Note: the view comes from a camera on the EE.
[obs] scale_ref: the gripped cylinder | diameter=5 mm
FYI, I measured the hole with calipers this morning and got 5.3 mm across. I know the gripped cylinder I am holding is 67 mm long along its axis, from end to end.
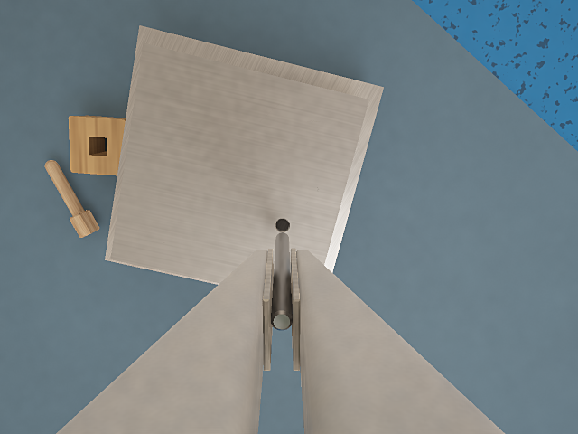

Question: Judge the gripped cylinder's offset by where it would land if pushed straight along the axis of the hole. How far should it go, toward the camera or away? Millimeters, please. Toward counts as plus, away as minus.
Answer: +2.5 mm
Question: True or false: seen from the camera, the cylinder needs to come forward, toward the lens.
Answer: True
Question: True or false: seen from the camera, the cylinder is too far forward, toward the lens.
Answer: False
